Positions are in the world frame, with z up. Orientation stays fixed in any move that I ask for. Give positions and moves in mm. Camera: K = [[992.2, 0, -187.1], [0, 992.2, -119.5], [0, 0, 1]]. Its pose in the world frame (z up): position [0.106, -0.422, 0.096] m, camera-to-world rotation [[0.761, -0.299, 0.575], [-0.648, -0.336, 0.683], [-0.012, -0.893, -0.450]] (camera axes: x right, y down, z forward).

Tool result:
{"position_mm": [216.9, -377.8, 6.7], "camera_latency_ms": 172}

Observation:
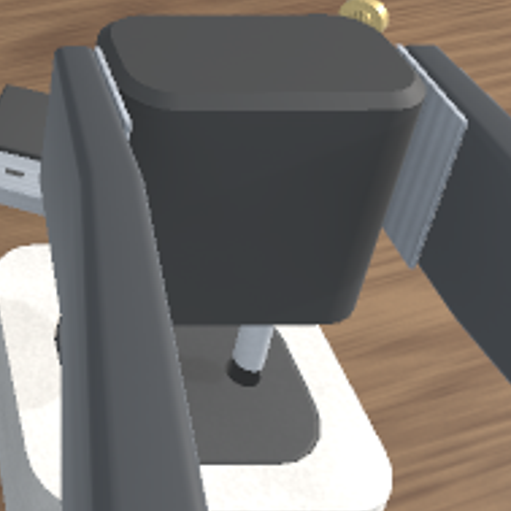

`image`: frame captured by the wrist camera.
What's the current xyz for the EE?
[216.9, -377.8, 6.7]
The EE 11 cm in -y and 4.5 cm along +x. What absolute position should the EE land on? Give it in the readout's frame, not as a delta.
[261.9, -487.8, 6.7]
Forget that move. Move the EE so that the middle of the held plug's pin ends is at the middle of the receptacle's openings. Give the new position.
[217.0, -377.5, 3.8]
